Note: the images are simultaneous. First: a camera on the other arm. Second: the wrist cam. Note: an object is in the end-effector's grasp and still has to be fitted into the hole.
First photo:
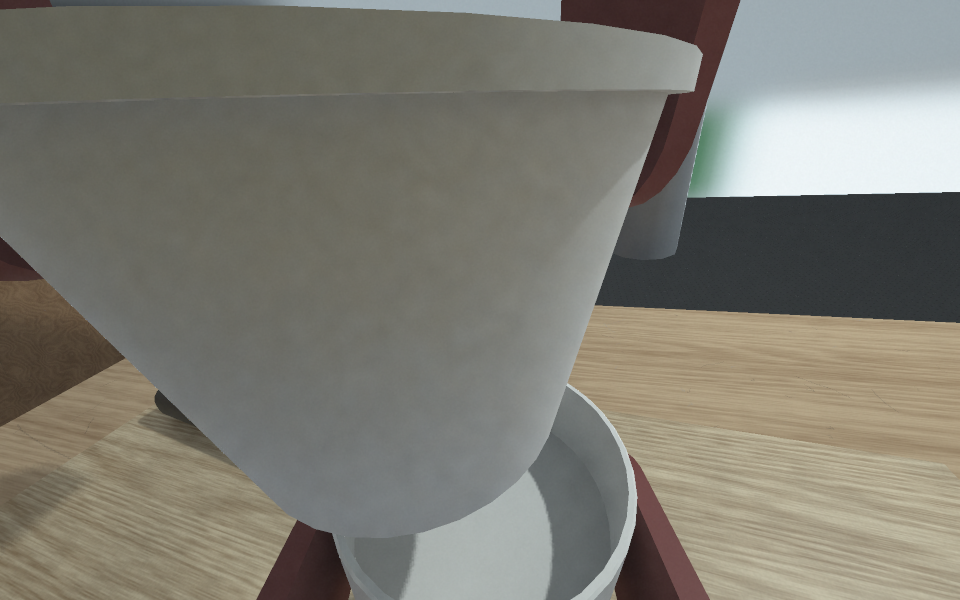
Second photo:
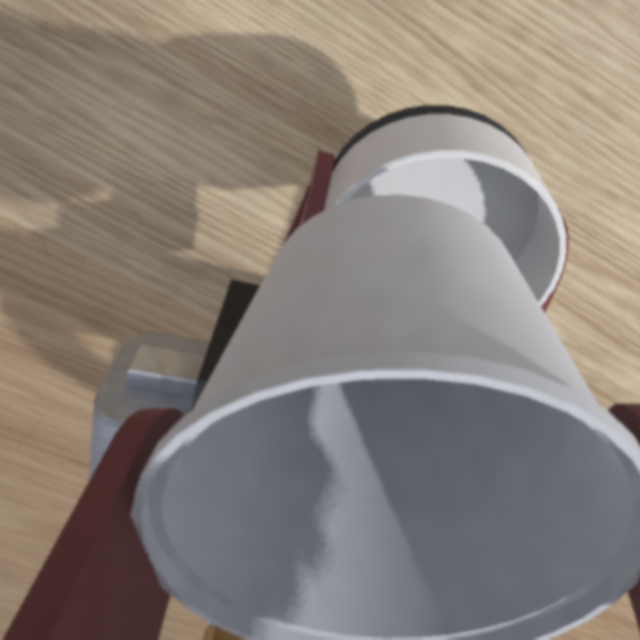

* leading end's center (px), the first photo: (412, 385)
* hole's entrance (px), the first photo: (481, 447)
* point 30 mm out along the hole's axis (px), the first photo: (481, 292)
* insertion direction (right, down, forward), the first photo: [0.01, 0.88, 0.47]
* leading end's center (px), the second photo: (393, 299)
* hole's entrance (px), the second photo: (441, 262)
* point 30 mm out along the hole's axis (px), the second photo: (464, 387)
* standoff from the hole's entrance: 14.0 mm
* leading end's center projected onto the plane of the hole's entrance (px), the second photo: (390, 250)
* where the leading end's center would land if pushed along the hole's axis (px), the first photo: (420, 446)
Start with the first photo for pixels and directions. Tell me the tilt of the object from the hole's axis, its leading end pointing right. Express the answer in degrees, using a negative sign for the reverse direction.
1.5
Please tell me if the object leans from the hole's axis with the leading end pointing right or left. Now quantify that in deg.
1.5° right
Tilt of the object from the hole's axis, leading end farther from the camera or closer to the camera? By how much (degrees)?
1.2° farther
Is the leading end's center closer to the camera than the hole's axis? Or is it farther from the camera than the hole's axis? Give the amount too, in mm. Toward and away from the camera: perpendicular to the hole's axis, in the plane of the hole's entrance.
1.6 mm farther
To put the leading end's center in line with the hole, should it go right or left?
right
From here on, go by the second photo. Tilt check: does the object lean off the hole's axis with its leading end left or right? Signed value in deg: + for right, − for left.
1.8
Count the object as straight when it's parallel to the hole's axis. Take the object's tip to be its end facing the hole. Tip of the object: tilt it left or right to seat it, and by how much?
Left by 1.8°
